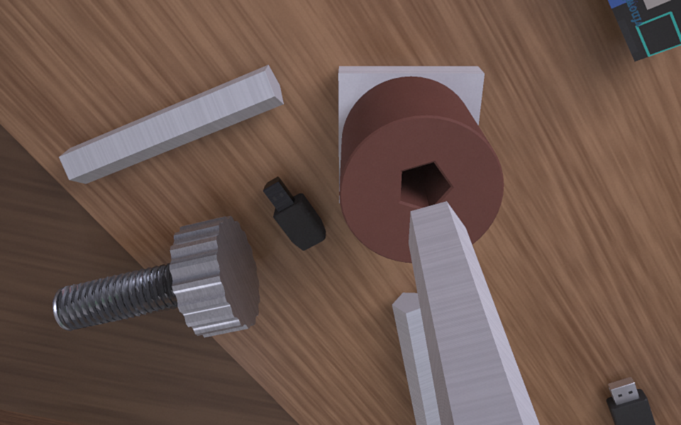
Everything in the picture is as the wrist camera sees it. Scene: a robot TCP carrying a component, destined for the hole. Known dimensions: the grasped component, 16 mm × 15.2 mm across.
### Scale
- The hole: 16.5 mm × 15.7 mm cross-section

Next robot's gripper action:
It's lined up and straight, so slide it straight in.
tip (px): [434, 227]
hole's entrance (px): [423, 187]
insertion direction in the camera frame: [0.02, -0.46, 0.89]
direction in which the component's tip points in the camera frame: [0.02, -0.46, 0.89]
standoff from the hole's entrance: 26.3 mm
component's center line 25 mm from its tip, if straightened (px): [449, 280]
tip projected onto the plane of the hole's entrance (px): [423, 186]
